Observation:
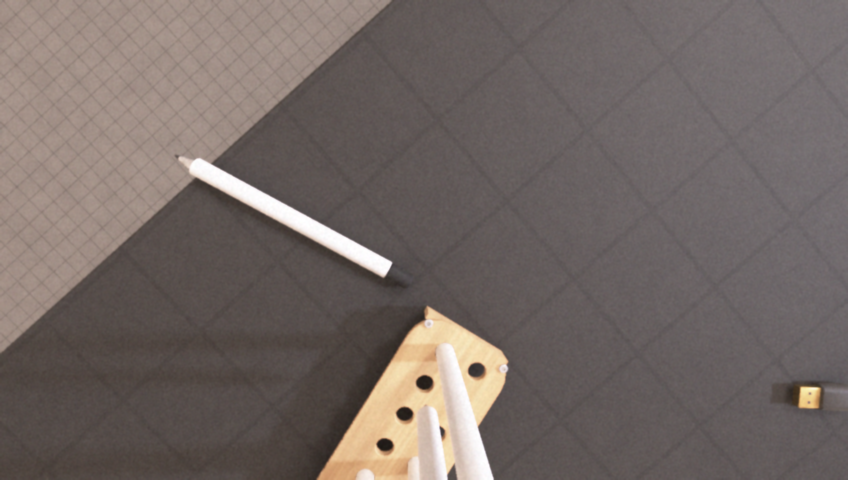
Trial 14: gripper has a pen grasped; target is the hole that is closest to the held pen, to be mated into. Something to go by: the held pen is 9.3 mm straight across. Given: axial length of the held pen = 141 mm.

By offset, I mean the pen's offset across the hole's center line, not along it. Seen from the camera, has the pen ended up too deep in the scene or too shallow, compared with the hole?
Too deep

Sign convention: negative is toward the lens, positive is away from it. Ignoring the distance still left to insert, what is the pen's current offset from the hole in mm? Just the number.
4

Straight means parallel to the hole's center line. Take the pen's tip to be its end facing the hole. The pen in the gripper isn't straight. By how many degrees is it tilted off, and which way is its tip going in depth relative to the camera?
3.9°, tip away from the camera
